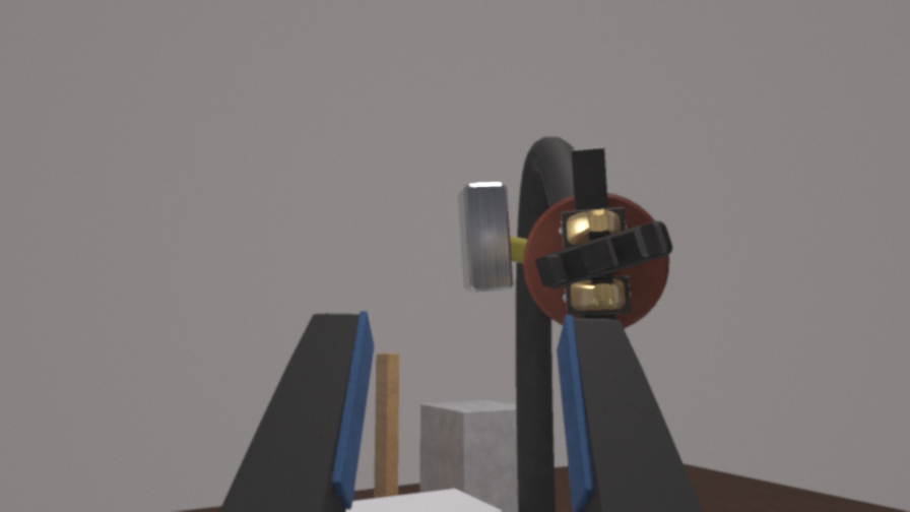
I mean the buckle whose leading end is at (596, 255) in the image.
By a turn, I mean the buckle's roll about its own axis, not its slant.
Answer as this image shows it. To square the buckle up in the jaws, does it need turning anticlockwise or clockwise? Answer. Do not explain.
Clockwise
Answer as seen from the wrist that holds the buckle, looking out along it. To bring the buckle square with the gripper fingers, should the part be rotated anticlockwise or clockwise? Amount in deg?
Anticlockwise, 14°
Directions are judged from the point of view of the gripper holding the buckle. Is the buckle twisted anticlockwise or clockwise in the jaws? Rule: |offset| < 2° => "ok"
Clockwise
